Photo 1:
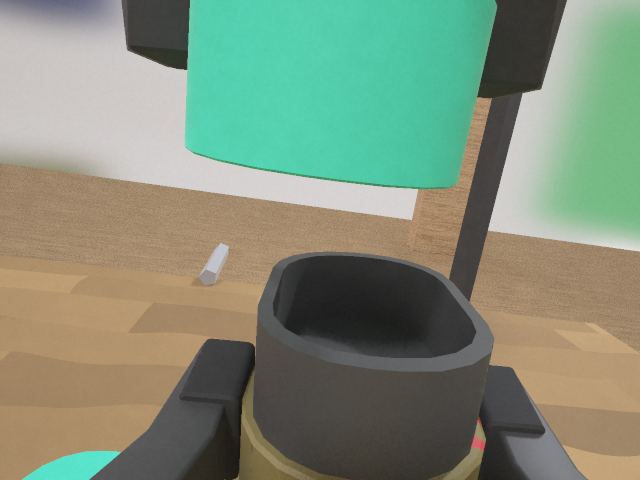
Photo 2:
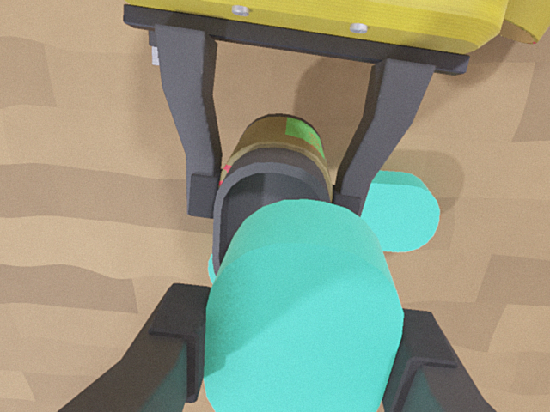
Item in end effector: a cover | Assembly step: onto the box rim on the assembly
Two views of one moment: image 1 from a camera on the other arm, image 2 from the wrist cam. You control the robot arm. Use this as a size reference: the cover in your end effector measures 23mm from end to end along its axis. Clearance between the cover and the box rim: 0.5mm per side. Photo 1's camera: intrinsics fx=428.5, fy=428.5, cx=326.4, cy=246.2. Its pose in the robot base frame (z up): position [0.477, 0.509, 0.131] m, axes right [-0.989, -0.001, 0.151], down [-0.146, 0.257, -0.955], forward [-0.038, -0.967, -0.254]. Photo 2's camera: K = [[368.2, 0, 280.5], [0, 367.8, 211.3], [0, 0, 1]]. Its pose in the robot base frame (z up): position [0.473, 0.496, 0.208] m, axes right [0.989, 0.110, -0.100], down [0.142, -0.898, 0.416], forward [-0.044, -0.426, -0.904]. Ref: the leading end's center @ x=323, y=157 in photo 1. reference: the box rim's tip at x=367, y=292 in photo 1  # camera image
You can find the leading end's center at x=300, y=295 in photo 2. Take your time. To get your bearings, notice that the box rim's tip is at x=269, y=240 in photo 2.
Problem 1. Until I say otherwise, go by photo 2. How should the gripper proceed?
Swing the cover's rear end 3° to the right and 2° away from the viewer, pivoting on its leading end. Shift the cover 10.0 mm to the left and 3.3 mm toward the viewer. Then push it straight on.
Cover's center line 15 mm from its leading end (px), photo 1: x=335, y=65
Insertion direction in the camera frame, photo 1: [-0.09, 0.96, 0.26]
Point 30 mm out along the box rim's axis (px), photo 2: x=261, y=299
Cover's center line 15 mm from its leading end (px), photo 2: x=298, y=333
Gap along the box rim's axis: 23.3 mm
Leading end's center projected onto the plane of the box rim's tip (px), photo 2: x=299, y=251
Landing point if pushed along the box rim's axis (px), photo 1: x=312, y=282
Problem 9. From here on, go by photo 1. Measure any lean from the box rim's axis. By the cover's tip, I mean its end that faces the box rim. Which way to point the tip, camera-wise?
Toward the camera.
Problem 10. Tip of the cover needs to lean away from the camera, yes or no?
No
